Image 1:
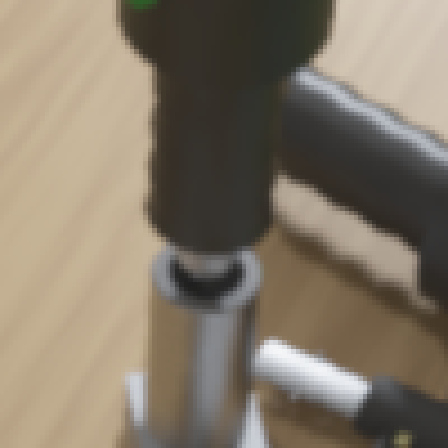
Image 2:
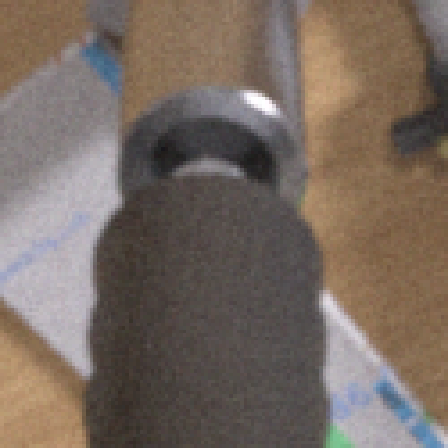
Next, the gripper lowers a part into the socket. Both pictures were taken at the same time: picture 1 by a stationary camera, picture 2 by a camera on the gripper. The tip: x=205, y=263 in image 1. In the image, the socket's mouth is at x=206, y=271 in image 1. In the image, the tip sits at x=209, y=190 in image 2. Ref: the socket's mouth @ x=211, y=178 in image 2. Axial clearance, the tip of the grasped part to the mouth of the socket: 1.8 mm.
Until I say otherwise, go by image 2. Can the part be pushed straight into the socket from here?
Yes. It's lined up and straight, so push it straight in.
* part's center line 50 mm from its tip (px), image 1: x=223, y=30
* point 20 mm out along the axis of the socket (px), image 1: x=213, y=181
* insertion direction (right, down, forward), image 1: [0.04, 0.69, 0.72]
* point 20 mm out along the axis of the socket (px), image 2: x=211, y=318
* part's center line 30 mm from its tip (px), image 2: x=207, y=413
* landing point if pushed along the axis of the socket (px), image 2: x=209, y=178
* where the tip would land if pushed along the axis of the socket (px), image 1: x=205, y=271
